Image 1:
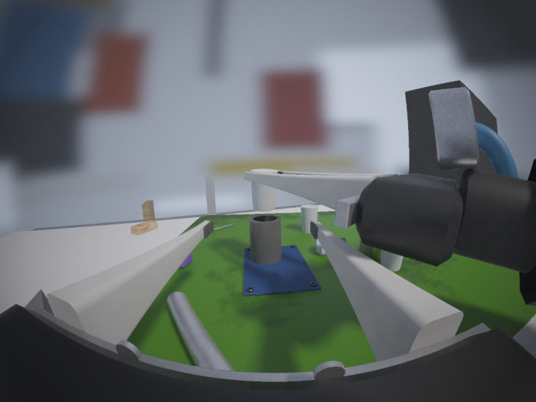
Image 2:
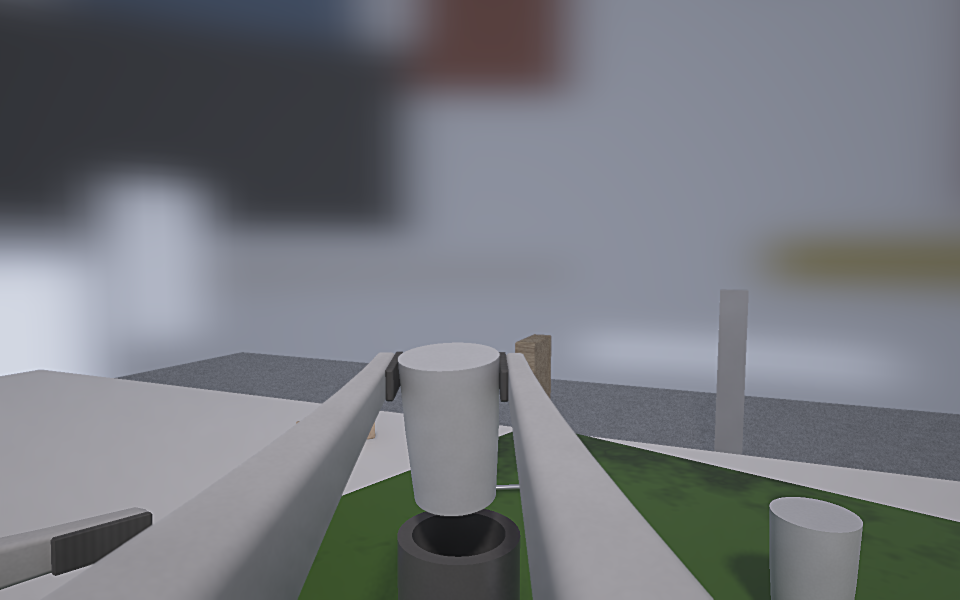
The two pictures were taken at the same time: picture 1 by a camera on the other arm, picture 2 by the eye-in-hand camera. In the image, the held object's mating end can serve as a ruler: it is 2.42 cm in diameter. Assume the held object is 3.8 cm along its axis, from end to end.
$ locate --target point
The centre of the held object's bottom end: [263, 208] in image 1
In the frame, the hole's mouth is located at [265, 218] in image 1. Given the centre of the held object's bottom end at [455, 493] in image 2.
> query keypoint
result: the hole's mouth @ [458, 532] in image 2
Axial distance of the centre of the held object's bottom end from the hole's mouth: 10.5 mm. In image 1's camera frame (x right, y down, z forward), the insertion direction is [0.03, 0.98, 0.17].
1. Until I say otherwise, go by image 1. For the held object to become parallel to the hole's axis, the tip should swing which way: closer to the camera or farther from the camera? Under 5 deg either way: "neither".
Closer
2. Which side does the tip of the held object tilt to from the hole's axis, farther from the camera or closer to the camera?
Farther
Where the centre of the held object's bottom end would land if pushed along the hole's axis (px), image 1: [264, 218]
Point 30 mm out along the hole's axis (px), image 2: [459, 421]
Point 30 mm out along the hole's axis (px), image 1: [264, 188]
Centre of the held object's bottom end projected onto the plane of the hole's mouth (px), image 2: [455, 532]
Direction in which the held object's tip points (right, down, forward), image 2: [0.04, 0.98, 0.19]
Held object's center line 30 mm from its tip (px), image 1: [264, 178]
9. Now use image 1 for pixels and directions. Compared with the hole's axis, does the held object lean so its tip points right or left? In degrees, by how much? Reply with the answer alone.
Left, 2 deg
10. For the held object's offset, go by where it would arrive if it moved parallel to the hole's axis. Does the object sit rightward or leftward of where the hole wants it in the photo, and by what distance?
Leftward, 0.9 mm
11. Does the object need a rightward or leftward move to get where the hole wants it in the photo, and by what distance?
Rightward, 0.9 mm
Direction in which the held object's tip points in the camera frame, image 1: [-0.02, 0.96, 0.28]
